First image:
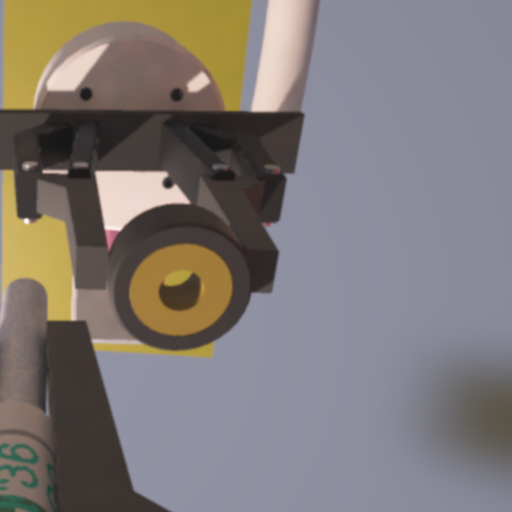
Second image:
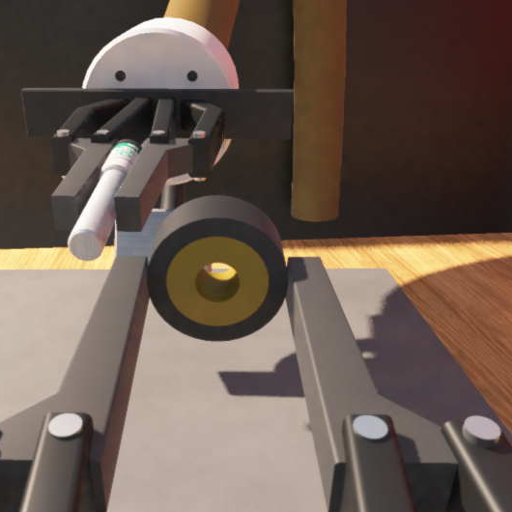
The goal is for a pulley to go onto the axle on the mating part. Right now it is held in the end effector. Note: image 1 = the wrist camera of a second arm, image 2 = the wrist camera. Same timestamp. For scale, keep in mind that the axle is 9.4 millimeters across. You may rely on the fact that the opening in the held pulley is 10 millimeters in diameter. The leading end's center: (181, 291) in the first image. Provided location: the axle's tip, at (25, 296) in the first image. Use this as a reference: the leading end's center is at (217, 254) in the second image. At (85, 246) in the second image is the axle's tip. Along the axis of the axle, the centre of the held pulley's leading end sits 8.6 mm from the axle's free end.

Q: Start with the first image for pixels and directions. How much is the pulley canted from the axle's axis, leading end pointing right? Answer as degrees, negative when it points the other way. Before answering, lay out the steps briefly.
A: Leading end at (181, 291)
10 mm back along its center line: (174, 273)
If it were straight, that would be at (174, 273)
The difference has a component of 0.3 px right
At about 4.37 px/mm, that's 0.3 / 4.37 = 0.1 mm
Its tail end leans asin(0.1 / 10) = 1° that way, so its leading end points left
Final answer: -1
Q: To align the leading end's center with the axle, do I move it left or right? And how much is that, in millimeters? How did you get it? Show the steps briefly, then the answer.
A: Leading end at (181, 291), axle at (25, 296)
Gap along the axis ≈ 8.6 mm
Pushed straight on, it lands at (187, 307)
Its miss has a component of 158.4 px right
Scale that way ≈ 4.76 px/mm
Offset = 158.4 / 4.76 = 33.3 mm
Final answer: Left, 33.3 mm
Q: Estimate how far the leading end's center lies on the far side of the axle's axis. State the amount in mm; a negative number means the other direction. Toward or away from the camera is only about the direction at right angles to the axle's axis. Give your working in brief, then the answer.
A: Leading end at (181, 291), axle at (25, 296)
Gap along the axis ≈ 8.6 mm
Pushed straight on, it lands at (187, 307)
Its miss has a component of 35.6 px away from the camera
Scale that way ≈ 4.26 px/mm
Offset = 35.6 / 4.26 = 8.4 mm
Final answer: 8.4
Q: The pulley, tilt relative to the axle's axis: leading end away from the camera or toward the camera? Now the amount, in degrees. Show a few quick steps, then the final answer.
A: Leading end at (181, 291)
10 mm back along its center line: (174, 273)
If it were straight, that would be at (174, 273)
The difference has a component of 0.2 px toward the camera
At about 3.91 px/mm, that's 0.2 / 3.91 = 0.1 mm
Its tail end leans asin(0.1 / 10) = 1° that way, so its leading end points away from the camera
Final answer: Away, 1 degree
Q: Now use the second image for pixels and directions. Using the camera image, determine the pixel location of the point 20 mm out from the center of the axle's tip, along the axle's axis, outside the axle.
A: (67, 283)
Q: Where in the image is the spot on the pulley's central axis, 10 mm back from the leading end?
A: (217, 274)
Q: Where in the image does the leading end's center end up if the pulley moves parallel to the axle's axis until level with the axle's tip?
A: (217, 240)
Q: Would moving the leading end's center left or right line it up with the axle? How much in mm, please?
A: Left, 32.5 mm
